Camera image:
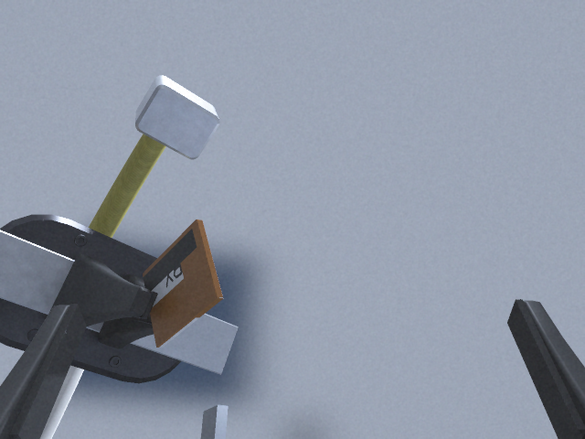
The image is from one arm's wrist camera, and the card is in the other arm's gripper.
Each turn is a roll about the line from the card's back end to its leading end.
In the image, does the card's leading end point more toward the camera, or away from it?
Toward
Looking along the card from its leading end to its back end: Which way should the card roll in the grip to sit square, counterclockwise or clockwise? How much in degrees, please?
23° clockwise
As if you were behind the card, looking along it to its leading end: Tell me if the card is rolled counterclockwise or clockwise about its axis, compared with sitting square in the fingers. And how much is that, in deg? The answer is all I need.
23° clockwise
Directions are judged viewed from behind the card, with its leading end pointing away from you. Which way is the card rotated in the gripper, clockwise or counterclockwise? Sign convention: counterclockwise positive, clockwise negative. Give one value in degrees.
-23
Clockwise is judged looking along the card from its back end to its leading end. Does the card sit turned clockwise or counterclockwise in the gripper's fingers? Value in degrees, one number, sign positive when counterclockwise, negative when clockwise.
-23
